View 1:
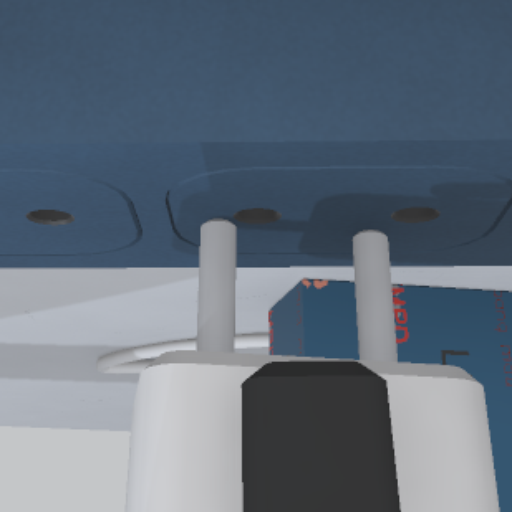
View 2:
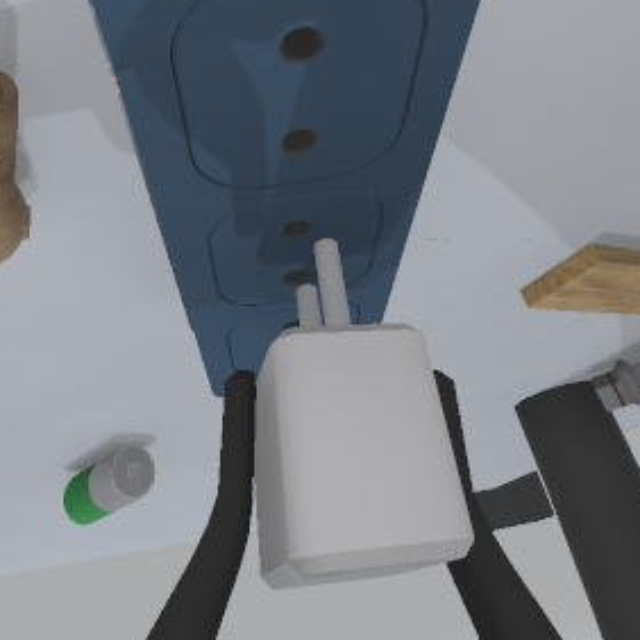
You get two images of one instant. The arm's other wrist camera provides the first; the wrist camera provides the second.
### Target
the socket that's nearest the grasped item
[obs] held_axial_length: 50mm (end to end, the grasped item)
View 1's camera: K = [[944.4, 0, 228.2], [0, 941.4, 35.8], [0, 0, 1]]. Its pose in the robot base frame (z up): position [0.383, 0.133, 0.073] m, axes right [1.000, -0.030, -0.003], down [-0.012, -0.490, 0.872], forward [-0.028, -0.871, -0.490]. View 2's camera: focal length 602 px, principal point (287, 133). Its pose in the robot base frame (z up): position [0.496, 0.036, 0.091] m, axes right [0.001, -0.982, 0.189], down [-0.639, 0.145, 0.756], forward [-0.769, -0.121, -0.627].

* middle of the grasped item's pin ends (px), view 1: (294, 229)
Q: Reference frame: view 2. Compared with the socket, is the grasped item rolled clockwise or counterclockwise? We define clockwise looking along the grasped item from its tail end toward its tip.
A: clockwise
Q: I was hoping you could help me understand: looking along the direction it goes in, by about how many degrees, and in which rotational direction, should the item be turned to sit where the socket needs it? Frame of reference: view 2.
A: 9° counterclockwise
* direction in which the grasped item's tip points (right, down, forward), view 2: [-0.10, -0.77, 0.63]
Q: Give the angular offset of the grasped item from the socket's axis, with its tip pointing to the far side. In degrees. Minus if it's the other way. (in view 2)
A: 0
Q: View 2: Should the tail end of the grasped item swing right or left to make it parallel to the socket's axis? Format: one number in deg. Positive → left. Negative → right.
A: -5
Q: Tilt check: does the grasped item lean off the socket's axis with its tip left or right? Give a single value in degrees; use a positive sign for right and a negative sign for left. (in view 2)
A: 5
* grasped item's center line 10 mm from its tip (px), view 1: (296, 309)
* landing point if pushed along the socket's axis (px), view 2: (314, 263)
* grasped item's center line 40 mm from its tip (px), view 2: (348, 498)
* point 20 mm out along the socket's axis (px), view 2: (319, 358)
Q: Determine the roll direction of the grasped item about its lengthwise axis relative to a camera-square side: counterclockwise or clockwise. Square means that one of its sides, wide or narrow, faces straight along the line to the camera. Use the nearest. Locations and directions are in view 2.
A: clockwise
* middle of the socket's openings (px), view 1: (336, 215)
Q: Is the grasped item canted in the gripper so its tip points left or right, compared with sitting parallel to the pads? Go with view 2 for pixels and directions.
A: left
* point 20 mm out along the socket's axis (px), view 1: (345, 390)
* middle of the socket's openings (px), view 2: (296, 255)
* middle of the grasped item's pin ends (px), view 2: (314, 266)
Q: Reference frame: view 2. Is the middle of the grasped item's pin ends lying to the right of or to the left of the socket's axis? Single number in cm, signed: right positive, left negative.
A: 0.30
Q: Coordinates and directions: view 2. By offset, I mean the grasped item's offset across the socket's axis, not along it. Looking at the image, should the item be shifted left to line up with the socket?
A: Yes
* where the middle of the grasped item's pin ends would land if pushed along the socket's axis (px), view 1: (294, 225)
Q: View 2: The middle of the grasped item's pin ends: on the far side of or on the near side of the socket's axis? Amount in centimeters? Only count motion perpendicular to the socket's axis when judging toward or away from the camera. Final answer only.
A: far side, 0.53 cm
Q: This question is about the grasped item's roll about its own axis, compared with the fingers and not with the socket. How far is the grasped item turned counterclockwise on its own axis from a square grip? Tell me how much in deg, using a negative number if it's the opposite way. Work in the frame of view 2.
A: -10
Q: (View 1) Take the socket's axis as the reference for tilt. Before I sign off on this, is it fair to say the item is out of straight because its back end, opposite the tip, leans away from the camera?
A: No
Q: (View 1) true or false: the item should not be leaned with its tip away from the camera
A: true
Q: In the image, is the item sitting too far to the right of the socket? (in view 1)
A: No
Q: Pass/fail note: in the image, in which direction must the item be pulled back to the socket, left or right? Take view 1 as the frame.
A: Right
